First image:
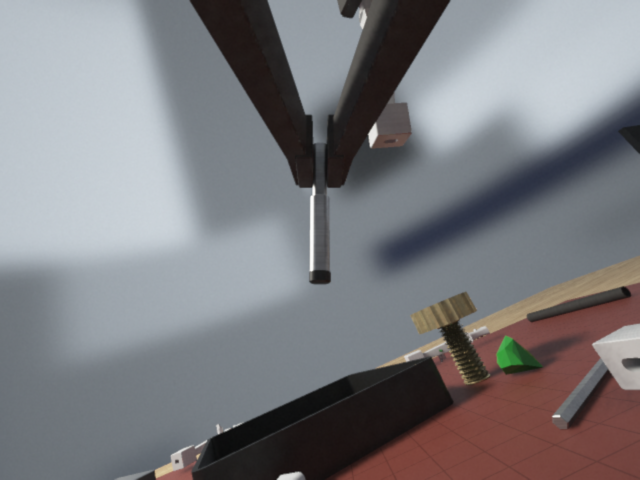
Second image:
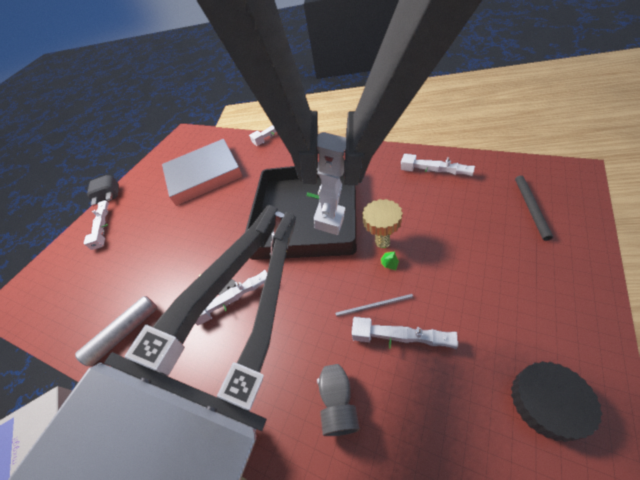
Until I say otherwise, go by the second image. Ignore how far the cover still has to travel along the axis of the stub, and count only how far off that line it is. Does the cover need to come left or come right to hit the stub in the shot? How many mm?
Left, 33.9 mm

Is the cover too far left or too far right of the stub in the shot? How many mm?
Right, 33.9 mm

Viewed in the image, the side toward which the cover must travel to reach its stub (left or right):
Left

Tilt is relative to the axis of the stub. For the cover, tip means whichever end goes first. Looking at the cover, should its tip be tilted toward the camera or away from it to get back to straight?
toward

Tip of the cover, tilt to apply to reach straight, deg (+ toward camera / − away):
13°

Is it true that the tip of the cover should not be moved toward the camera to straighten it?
No

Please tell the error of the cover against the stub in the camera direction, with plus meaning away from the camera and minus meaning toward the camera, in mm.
-1.5 mm

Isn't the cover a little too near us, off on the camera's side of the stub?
Yes

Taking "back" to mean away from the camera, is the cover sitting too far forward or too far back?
too far forward

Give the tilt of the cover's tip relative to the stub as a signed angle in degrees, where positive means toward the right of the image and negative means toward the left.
+9°

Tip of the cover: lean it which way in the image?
Left

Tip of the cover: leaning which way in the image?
Right

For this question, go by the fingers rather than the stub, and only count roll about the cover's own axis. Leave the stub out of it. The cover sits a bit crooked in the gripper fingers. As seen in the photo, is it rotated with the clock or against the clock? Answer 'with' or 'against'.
with

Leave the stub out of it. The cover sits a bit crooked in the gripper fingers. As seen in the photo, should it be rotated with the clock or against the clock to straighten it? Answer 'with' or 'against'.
against

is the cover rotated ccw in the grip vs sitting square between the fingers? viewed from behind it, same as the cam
no
